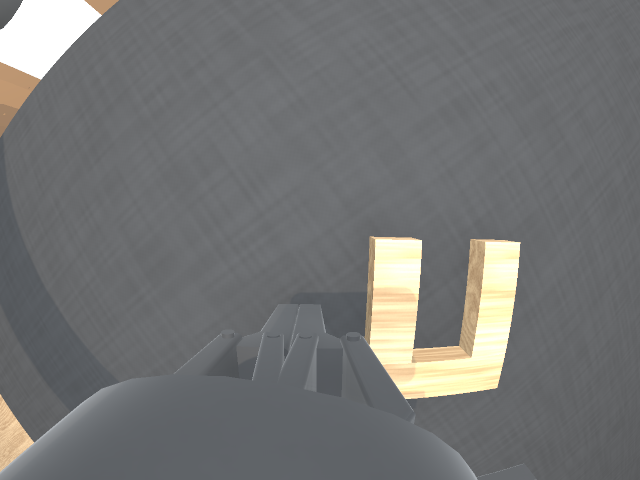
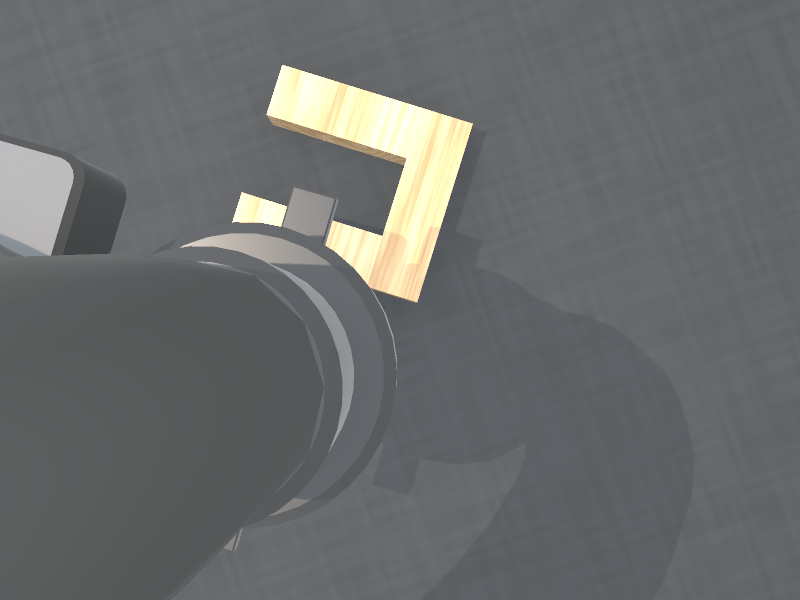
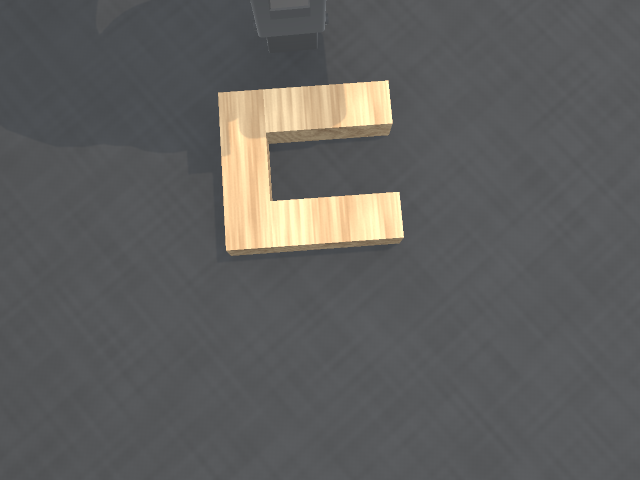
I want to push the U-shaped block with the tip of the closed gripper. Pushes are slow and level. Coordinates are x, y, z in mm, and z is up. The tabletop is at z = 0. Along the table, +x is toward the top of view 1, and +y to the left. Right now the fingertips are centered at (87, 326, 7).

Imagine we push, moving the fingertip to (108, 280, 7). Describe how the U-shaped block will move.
It slides, and turns clockwise by about 15° (seen from above).
